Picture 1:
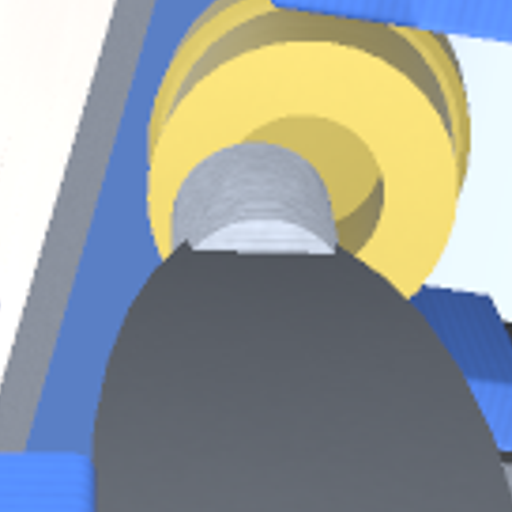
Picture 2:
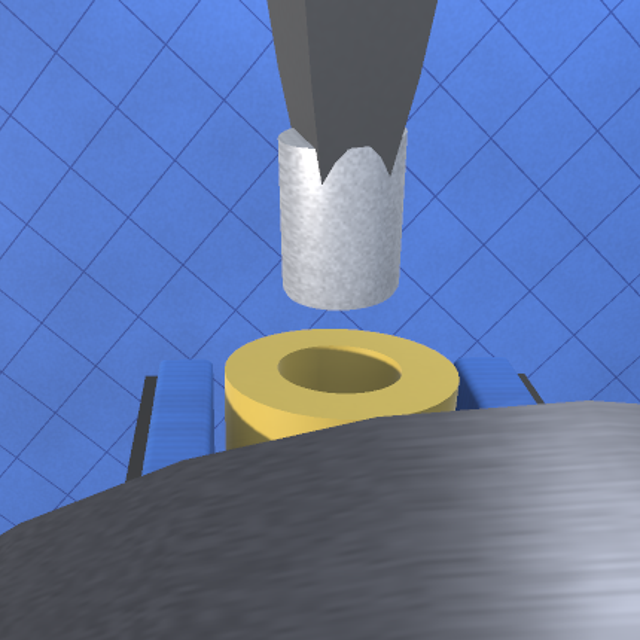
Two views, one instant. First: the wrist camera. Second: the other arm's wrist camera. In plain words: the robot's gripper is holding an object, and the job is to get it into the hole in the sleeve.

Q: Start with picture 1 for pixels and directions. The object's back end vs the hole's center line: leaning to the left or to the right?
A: Right

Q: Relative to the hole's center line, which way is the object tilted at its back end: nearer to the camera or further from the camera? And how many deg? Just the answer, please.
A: Further, 4°

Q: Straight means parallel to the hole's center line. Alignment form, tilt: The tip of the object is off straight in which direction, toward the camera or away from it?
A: The tip is off straight by 4° toward the camera.

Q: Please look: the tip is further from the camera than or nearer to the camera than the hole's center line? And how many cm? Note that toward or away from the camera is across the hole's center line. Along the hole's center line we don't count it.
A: Nearer, 0.03 cm
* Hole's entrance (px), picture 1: [300, 197]
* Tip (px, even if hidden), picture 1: [250, 216]
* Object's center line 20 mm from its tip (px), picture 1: [262, 332]
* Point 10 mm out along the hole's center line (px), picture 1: [295, 237]
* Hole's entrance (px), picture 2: [339, 367]
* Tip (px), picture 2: [339, 287]
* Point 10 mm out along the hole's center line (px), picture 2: [344, 273]
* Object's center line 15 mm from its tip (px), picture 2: [341, 136]
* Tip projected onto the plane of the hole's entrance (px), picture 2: [336, 355]
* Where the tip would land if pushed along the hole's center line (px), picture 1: [256, 187]
